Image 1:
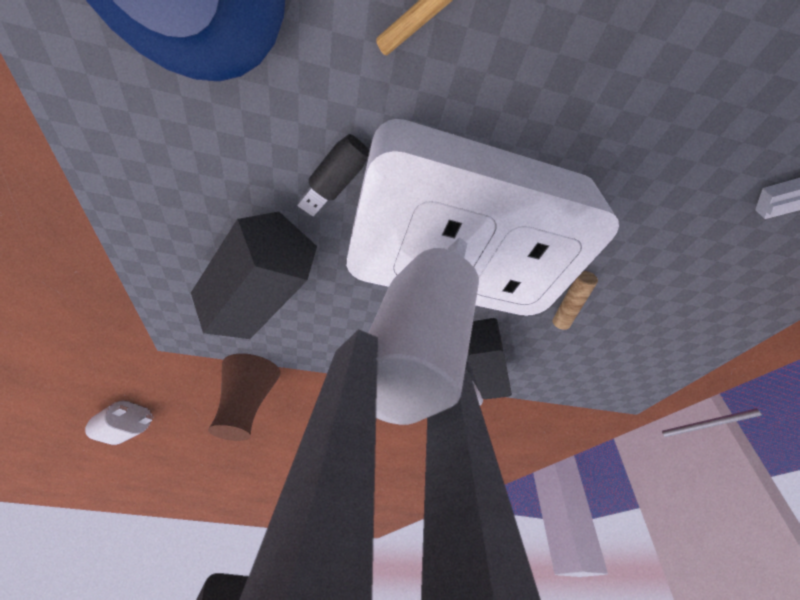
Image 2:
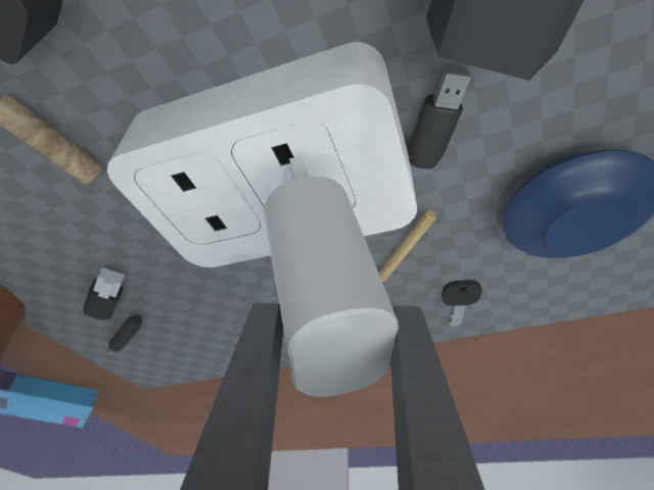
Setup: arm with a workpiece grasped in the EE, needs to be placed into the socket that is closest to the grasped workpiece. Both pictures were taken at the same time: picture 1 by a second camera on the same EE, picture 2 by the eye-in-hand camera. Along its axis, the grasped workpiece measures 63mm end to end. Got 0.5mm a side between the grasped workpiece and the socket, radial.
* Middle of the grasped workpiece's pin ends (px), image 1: [439, 260]
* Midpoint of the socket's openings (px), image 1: [441, 250]
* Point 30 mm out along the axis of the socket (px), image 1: [446, 304]
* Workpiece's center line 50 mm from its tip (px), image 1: [409, 358]
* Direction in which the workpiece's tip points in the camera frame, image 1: [0.26, -0.66, 0.70]
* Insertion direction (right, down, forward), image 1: [0.03, -0.75, 0.67]
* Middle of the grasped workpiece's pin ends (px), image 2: [298, 192]
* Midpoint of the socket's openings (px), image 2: [296, 179]
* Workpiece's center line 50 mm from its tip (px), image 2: [332, 314]
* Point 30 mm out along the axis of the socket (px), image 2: [289, 245]
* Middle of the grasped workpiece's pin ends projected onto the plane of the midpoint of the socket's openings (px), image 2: [300, 178]
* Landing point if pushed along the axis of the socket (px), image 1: [438, 249]

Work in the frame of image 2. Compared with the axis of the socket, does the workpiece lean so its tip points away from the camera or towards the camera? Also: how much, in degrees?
Away, 5.8°

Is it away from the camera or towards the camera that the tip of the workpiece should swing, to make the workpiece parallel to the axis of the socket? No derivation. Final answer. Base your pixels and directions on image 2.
Towards

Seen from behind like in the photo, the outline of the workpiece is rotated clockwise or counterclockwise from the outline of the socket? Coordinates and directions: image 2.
clockwise

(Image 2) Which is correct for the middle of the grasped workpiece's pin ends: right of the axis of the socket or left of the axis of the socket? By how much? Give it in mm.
Right, 1.1 mm

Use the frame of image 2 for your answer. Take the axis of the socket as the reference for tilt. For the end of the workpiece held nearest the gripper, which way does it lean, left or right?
right

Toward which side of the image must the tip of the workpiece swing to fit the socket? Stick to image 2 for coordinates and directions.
Right
